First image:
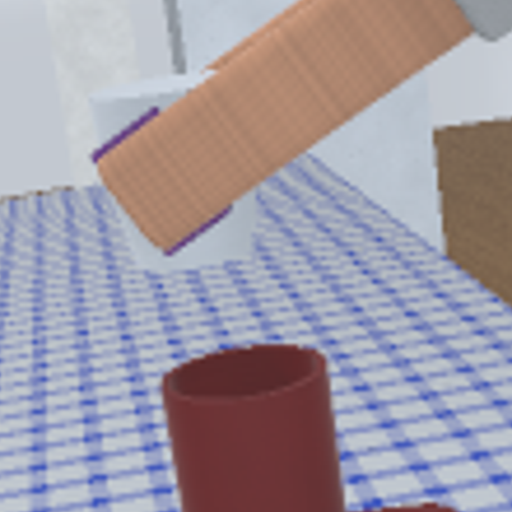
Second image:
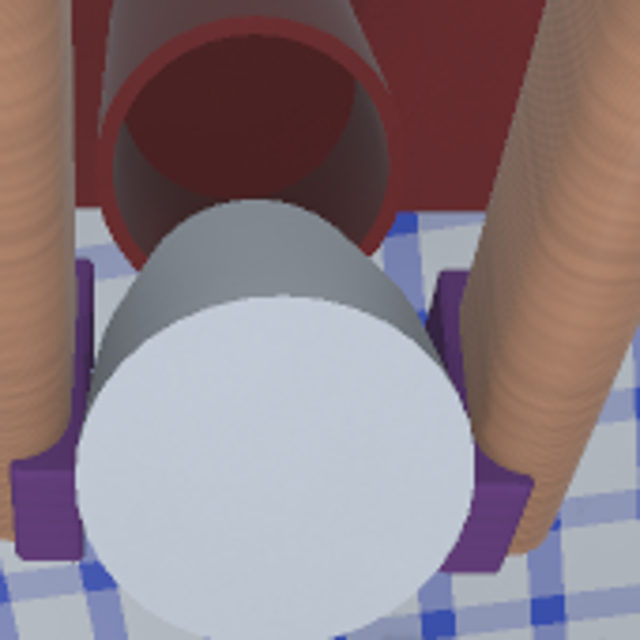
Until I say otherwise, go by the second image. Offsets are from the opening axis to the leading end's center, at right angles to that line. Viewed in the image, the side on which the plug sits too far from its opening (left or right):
Left
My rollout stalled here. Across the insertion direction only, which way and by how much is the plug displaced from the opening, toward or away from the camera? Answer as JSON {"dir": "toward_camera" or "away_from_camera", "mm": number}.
{"dir": "away_from_camera", "mm": 6.4}
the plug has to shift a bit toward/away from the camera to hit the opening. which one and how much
toward, 6.4 mm
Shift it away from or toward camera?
Toward
